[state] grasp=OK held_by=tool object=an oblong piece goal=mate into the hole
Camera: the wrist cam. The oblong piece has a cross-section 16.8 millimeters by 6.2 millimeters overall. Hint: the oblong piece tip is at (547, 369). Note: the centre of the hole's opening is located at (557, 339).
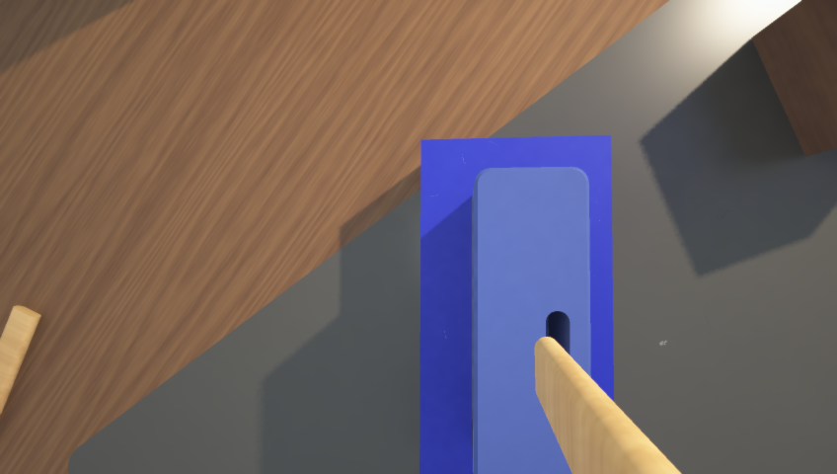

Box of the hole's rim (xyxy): [545, 311, 570, 367]
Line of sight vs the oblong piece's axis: 17 degrees
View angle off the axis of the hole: 16 degrees
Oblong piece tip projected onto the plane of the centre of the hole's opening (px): (530, 345)
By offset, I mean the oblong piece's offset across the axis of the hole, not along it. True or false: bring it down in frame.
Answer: False
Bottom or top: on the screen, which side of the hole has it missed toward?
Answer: bottom
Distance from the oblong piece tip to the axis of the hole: 9.0 mm
